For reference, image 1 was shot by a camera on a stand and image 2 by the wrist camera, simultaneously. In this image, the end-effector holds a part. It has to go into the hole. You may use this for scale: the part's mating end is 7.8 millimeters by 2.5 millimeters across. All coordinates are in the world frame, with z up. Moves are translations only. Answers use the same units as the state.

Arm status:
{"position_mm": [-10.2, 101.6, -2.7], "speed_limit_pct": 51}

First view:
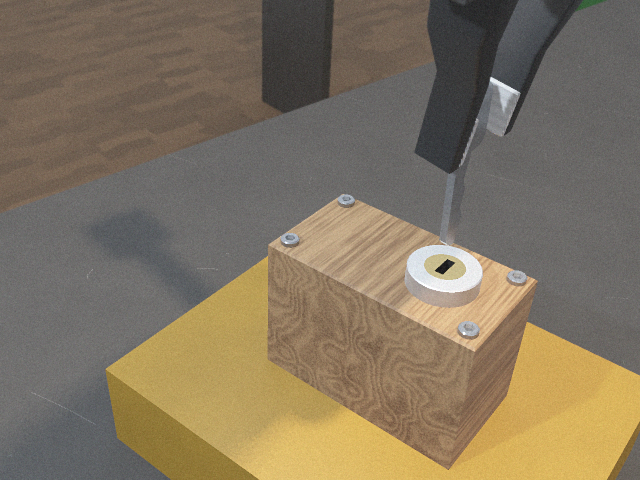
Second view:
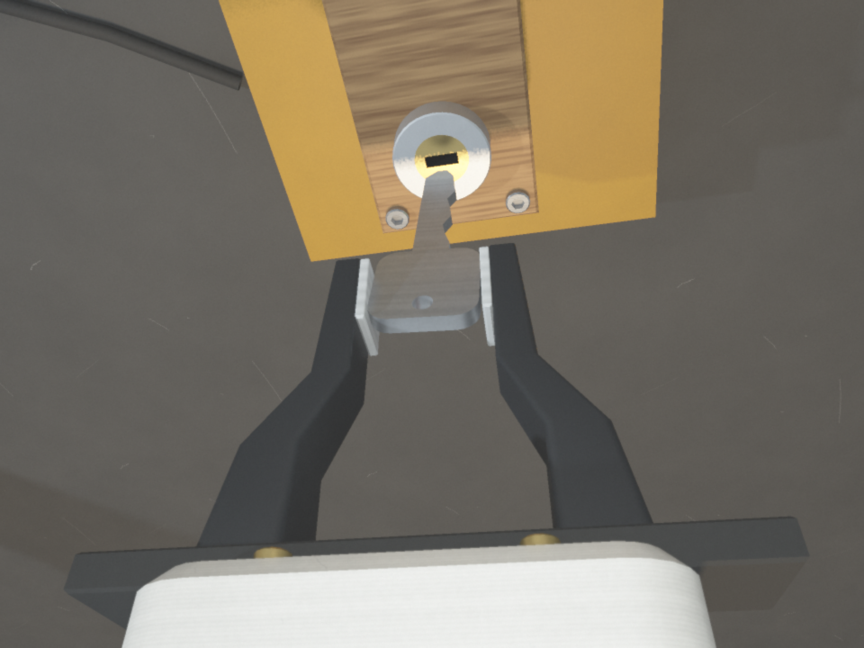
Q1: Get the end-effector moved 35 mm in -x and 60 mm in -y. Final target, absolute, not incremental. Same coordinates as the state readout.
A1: [-45.2, 41.6, -2.7]
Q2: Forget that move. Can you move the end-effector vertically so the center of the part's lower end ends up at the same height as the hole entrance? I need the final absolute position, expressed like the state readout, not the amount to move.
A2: [-10.2, 101.6, -11.7]
